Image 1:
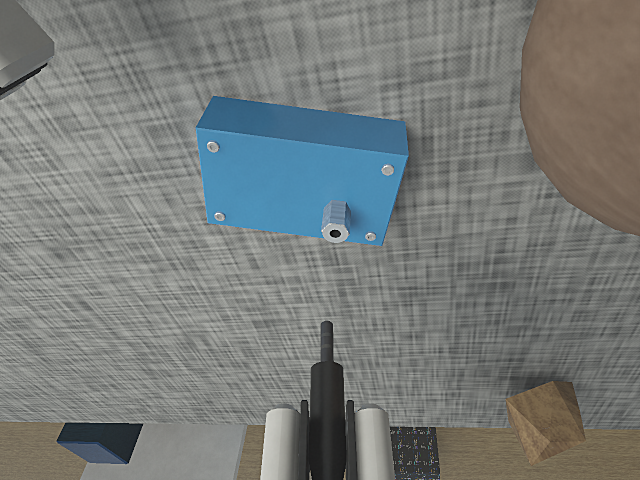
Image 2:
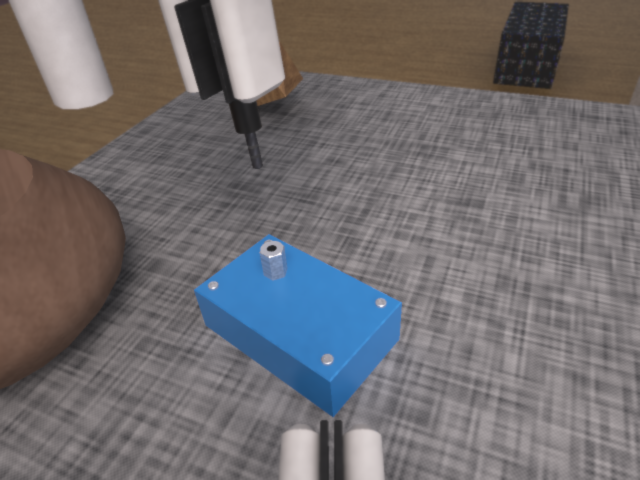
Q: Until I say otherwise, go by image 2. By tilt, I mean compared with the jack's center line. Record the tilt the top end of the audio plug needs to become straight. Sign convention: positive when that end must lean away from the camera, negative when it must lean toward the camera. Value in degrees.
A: -3.2°
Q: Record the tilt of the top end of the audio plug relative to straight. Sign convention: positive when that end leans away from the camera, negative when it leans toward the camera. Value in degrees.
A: 3.2°
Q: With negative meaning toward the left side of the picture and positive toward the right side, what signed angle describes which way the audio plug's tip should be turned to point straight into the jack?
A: -3.5°
